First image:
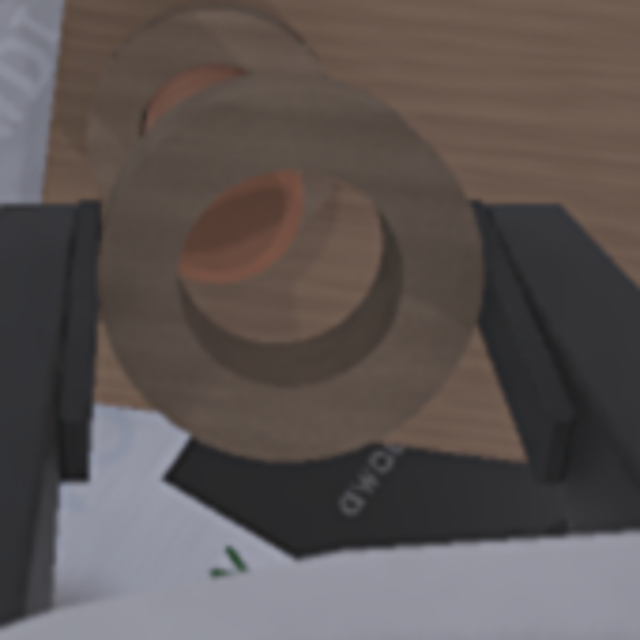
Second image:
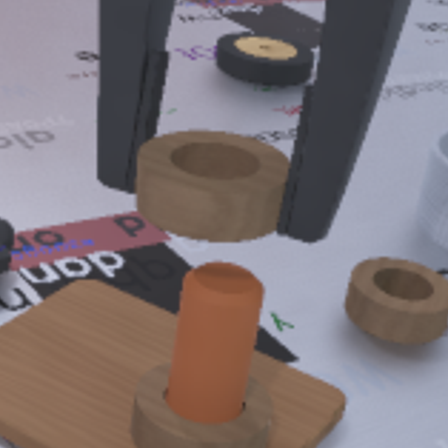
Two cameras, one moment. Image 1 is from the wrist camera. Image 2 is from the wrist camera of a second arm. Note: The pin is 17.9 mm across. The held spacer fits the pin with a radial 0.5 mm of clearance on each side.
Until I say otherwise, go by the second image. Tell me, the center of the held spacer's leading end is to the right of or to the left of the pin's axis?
Left

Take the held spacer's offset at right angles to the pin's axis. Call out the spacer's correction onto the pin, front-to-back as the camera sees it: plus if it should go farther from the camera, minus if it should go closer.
-1.1 mm

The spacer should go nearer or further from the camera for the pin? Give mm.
Nearer, 1.1 mm.
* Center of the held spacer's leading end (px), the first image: (278, 244)
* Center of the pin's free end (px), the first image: (217, 206)
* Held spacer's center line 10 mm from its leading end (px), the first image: (289, 277)
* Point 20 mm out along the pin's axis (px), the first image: (219, 266)
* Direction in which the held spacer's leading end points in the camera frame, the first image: [0.00, -0.18, 0.98]
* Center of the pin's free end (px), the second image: (225, 277)
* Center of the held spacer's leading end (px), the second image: (211, 207)
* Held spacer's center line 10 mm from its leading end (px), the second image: (215, 163)
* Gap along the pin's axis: 15.5 mm
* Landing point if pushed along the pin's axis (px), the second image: (201, 271)
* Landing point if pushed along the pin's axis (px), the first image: (270, 200)

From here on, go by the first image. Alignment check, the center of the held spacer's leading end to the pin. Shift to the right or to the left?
Left

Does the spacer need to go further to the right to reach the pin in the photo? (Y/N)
N
